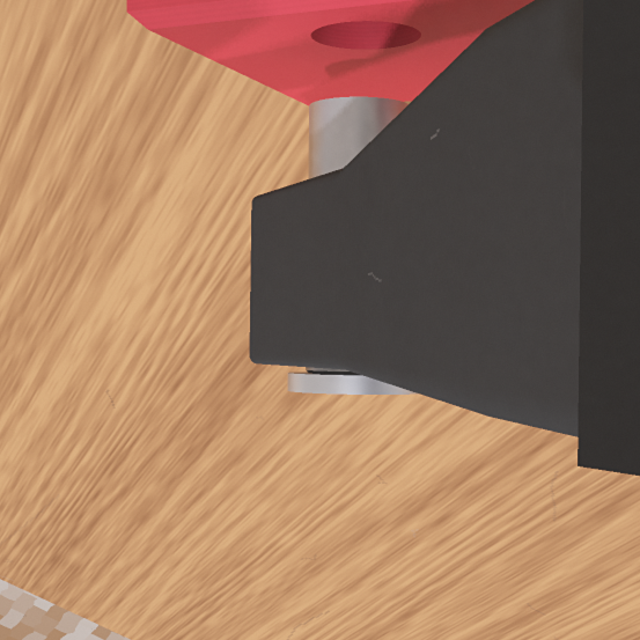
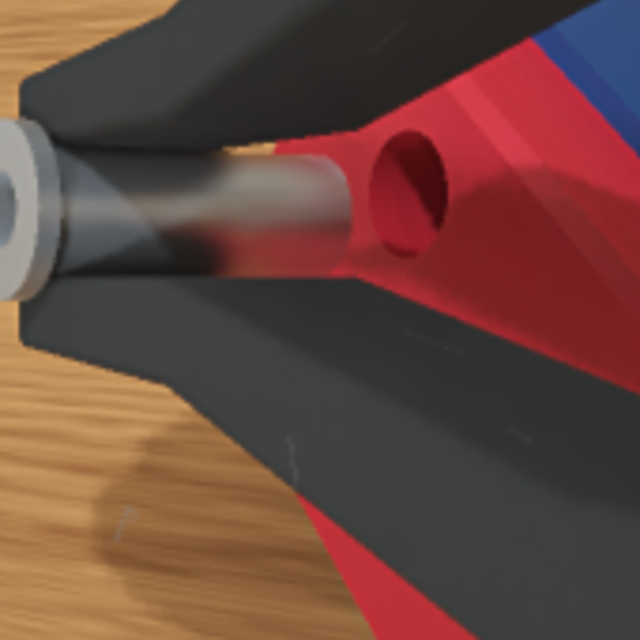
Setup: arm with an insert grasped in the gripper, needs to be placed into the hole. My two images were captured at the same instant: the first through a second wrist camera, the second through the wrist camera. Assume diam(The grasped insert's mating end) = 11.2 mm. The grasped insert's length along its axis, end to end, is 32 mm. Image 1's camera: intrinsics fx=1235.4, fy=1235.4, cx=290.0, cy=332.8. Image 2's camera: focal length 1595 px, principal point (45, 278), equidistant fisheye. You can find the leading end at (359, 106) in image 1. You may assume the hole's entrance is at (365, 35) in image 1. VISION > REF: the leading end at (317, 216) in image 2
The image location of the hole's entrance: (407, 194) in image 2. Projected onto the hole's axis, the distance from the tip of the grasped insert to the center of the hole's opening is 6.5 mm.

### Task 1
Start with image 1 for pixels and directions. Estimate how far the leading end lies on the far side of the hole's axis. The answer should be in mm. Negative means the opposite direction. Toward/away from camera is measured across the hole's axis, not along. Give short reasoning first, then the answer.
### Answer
Image 1: leading end at (359, 106), hole at (365, 35)
Image 2: leading end at (317, 216), hole at (407, 194)
Let g be the gap along the axis, d the offset away from image 1's camera, and s the offset to the right in image 1
s ≈ -0.6 mm
In image 1 it looks 7.7 mm out along the axis: 0.97 g + 0.25 d = 7.7
In image 2 it looks 2.4 mm across the axis (down is positive): 0.53 d + 0.85 s = 2.4
Solving: g = 6.5 mm, d = 5.5 mm
=> +5.5
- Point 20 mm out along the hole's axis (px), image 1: (364, 222)
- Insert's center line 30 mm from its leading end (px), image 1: (355, 376)
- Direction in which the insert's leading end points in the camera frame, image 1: [0.01, -1.00, 0.01]
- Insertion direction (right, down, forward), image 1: [0.01, -1.00, 0.02]
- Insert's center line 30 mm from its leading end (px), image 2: (19, 209)
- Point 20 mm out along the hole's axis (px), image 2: (222, 187)
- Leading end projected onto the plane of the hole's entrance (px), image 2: (373, 217)
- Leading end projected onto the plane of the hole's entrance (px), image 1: (360, 48)
